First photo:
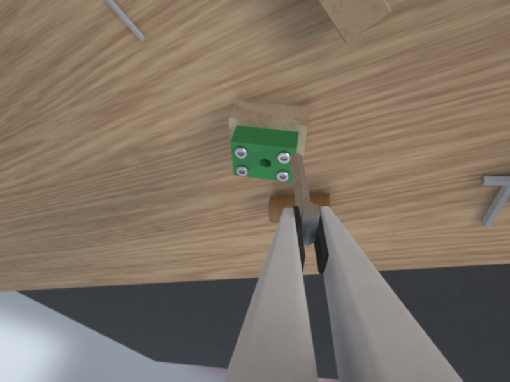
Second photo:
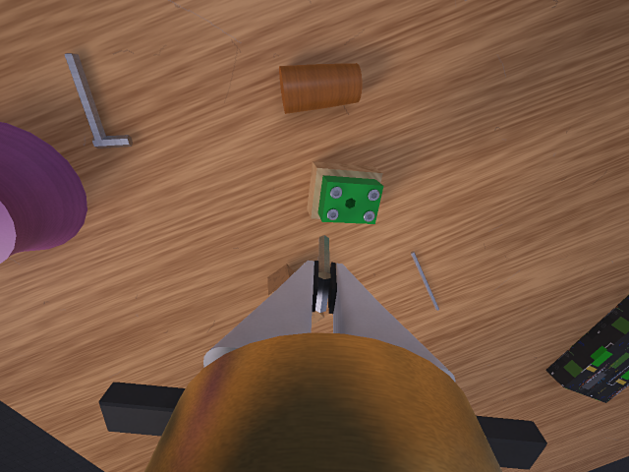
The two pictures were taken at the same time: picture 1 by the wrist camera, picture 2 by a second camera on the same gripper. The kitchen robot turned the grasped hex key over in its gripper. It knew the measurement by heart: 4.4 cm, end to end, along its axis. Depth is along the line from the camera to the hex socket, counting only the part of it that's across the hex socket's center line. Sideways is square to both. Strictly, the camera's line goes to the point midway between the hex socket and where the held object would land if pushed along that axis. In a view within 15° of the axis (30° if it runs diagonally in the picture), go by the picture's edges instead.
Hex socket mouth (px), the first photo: (265, 163)
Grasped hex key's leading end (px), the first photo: (296, 157)
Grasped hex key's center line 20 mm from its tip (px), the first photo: (300, 190)
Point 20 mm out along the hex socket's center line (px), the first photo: (258, 191)
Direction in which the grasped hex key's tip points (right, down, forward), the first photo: [-0.01, -0.74, 0.67]
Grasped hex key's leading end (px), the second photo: (323, 239)
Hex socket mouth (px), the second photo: (350, 203)
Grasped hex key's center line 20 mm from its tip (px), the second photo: (323, 257)
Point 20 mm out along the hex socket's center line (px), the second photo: (361, 216)
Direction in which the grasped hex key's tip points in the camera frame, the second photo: [0.03, -0.42, 0.91]
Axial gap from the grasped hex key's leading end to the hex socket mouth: 1.2 cm
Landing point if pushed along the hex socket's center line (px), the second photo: (319, 230)
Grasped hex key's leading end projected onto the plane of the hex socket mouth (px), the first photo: (298, 140)
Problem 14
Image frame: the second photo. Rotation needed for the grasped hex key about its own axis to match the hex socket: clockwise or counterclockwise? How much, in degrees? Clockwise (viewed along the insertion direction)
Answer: 1° clockwise
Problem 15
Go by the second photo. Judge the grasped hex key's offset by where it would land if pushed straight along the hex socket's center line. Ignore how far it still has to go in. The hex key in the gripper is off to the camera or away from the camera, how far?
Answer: Away from the camera, 5 mm.
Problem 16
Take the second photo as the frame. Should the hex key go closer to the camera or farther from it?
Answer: Closer
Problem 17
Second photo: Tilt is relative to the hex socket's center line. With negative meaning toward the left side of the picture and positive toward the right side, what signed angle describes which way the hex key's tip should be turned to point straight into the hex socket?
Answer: -9°
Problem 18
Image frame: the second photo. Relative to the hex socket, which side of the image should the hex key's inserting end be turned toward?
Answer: Left
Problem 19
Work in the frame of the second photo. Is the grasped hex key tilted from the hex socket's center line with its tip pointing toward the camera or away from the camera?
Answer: Away
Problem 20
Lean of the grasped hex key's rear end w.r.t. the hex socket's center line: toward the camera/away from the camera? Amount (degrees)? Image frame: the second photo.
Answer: 7° toward
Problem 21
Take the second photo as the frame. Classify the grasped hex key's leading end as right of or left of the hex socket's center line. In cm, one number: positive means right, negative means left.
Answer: -2.3
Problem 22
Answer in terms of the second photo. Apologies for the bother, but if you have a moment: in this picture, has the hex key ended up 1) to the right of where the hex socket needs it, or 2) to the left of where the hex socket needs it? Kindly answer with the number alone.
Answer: 2
